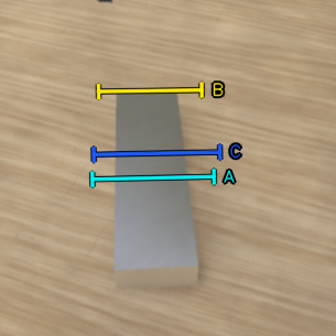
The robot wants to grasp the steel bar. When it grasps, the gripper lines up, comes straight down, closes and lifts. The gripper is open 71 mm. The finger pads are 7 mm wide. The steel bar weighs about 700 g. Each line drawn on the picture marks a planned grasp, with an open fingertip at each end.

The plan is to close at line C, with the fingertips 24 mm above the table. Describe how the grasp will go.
The fingers miss it, and close on air.
